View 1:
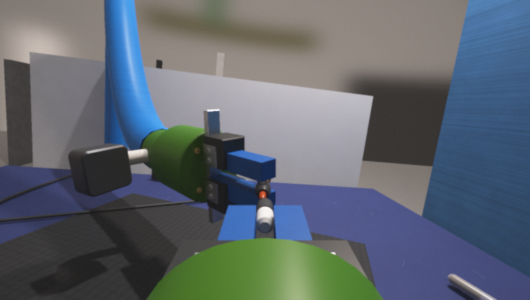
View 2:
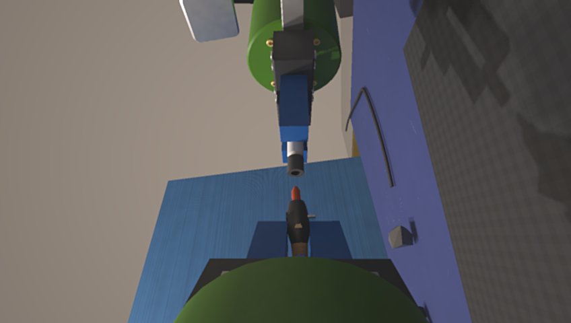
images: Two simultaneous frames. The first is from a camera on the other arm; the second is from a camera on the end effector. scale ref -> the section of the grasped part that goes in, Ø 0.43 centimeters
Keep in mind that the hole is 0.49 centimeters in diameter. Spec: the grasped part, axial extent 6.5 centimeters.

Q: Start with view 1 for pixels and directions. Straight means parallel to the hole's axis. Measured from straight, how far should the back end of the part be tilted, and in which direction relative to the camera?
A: 3°, toward the camera
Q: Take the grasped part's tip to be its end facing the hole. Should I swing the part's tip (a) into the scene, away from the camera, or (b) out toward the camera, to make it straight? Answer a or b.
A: a
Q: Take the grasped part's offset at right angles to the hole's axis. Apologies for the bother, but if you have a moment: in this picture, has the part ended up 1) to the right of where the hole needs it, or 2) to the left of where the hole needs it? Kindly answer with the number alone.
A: 2
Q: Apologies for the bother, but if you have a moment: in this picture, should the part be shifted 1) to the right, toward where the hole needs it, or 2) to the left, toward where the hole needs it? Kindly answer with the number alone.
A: 1
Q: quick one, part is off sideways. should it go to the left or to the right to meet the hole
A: to the right
